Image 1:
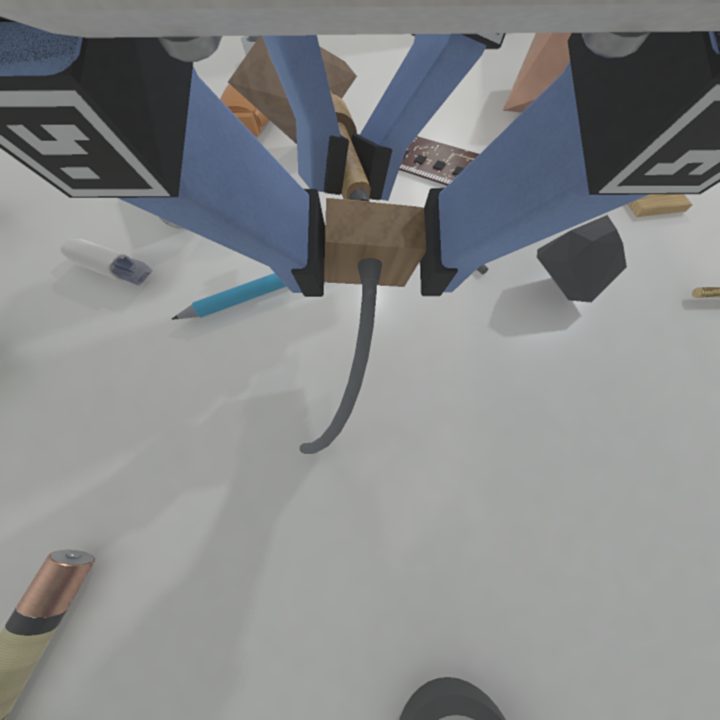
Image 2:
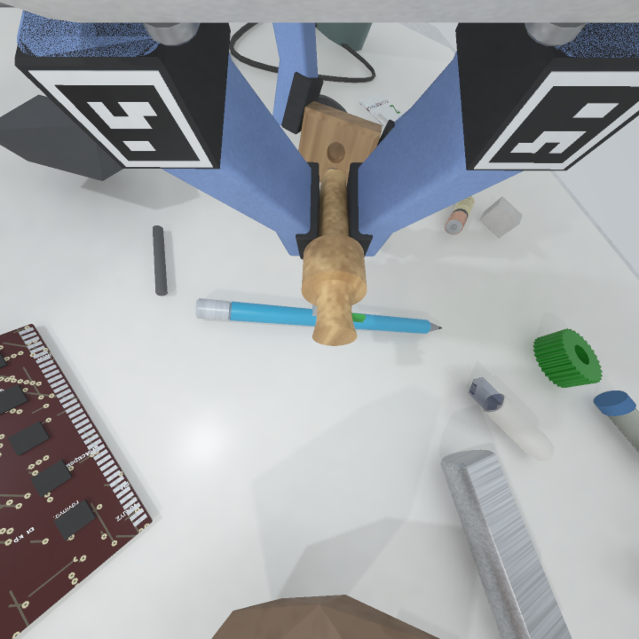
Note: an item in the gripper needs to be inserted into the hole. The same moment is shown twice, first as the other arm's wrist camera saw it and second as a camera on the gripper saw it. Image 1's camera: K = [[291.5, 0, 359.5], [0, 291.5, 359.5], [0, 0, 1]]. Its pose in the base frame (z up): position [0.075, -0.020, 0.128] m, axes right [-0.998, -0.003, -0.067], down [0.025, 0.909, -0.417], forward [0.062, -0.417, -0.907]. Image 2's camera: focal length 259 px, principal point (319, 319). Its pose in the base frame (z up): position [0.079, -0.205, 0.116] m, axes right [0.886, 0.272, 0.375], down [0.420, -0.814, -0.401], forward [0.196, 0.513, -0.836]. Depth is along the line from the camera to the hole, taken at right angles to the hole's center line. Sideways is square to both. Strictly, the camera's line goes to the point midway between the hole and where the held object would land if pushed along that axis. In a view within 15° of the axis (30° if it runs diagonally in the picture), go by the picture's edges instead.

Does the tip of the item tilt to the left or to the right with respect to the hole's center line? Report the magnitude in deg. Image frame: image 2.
left, 15°
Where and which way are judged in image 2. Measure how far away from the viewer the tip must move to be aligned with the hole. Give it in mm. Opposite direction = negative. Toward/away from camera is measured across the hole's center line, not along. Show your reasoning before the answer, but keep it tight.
Image 2: tip at (332, 176), hole at (335, 153)
Image 1: tip at (361, 207), hole at (368, 220)
Let g be the gap along the axis, d the offset away from image 2's camera, and s the offset to the right in image 2
s ≈ 2.6 mm
In image 2 it looks 6.9 mm out along the axis: 0.28 g + 0.96 d - 0.04 s = 6.9
In image 1 it looks 4.3 mm out along the axis: 0.78 g - 0.62 d - 0.02 s = 4.3
Solving: g = 9.2 mm, d = 4.6 mm
Final answer: -4.6
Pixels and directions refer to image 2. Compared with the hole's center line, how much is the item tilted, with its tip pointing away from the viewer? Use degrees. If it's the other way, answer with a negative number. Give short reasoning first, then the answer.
Tip at (332, 176)
50 mm back along its center line: (333, 285)
If it were straight, that would be at (300, 247)
The difference has a component of 23.1 px away from the viewer
At about 3.09 px/mm, that's 23.1 / 3.09 = 7.5 mm
Its rear end leans asin(7.5 / 50) = 9° that way, so its tip points toward the viewer
Final answer: -9
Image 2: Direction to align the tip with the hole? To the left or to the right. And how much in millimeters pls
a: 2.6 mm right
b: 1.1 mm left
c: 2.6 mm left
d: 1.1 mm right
c
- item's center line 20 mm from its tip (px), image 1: (347, 170)
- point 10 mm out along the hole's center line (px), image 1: (368, 194)
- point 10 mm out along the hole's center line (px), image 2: (331, 161)
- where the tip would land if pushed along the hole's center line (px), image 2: (336, 168)
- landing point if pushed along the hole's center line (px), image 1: (361, 230)
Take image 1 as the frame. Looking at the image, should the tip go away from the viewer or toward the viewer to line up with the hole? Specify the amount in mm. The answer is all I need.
toward, 4.7 mm
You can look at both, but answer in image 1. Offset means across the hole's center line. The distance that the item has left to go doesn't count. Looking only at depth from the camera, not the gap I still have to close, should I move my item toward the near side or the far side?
Toward the near side.
